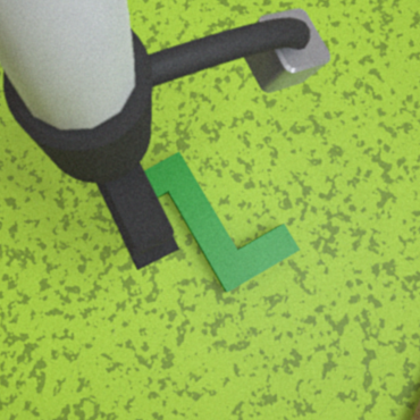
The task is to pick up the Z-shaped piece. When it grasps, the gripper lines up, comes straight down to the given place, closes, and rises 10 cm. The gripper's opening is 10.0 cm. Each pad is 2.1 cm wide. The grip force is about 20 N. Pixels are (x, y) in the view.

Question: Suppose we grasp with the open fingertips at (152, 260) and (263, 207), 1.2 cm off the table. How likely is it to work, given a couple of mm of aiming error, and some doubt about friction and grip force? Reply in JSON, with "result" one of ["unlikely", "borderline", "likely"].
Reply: {"result": "borderline"}
